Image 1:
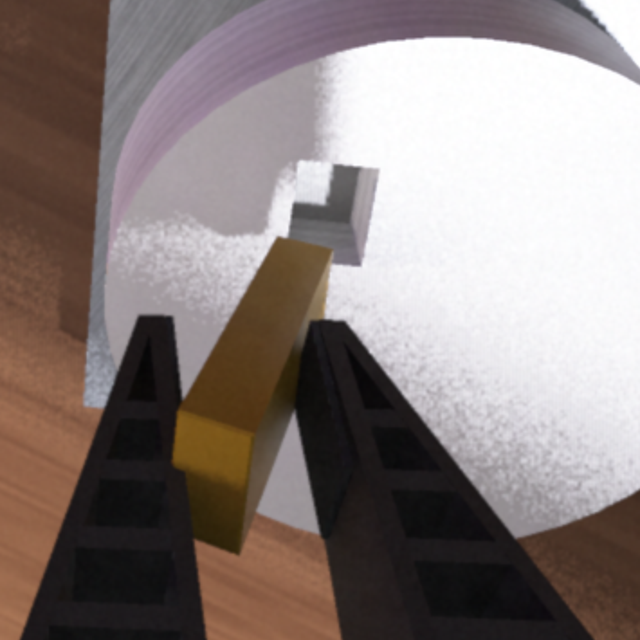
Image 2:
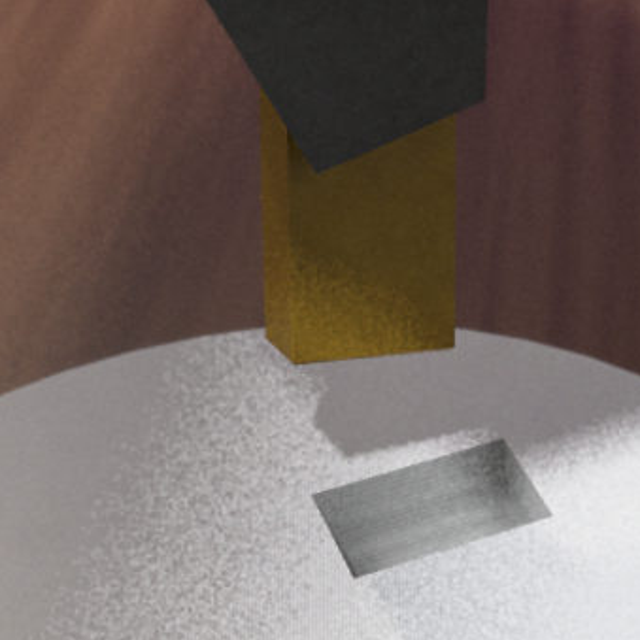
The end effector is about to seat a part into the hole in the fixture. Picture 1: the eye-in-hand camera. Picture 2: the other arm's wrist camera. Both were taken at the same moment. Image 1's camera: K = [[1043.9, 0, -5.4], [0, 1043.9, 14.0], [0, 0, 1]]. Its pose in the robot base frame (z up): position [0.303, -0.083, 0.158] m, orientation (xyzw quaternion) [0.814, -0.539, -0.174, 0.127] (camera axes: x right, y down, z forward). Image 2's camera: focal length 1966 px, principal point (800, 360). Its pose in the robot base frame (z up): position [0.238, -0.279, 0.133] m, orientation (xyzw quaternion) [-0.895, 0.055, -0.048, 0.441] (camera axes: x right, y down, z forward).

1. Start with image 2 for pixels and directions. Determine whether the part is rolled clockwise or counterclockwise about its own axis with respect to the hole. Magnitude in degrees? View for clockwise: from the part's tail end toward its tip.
counterclockwise, 1°

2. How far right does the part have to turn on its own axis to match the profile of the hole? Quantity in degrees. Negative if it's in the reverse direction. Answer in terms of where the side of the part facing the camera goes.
-1

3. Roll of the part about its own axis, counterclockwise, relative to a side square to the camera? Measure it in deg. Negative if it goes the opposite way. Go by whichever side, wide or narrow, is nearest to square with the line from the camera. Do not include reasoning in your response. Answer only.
18

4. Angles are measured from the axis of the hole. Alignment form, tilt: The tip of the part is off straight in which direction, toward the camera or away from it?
The tip is off straight by 21° toward the camera.

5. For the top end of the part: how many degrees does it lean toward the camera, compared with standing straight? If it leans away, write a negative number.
-21°

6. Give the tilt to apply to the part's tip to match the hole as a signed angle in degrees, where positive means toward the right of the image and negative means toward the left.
+6°

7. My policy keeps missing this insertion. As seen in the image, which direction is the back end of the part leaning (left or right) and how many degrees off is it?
Right, 6 degrees

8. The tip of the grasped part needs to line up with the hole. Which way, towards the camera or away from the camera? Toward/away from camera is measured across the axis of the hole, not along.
towards

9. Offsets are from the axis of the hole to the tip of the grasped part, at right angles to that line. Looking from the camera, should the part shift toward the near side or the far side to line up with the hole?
Near side
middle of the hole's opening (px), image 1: (331, 214)
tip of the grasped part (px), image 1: (299, 286)
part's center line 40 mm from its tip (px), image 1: (231, 434)
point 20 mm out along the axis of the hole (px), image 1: (352, 298)
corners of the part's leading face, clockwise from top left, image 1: (277, 234), (334, 248), (321, 338), (266, 323)
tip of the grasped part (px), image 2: (360, 346)
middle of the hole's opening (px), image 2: (432, 505)
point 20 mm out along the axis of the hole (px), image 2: (413, 322)
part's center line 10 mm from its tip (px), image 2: (359, 231)
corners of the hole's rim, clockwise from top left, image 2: (311, 494), (503, 438), (553, 516), (353, 578)
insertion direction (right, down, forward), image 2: [-0.04, 0.79, 0.61]
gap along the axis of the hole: 15 mm
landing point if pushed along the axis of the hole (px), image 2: (376, 475)
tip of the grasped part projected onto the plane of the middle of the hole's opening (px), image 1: (288, 227)
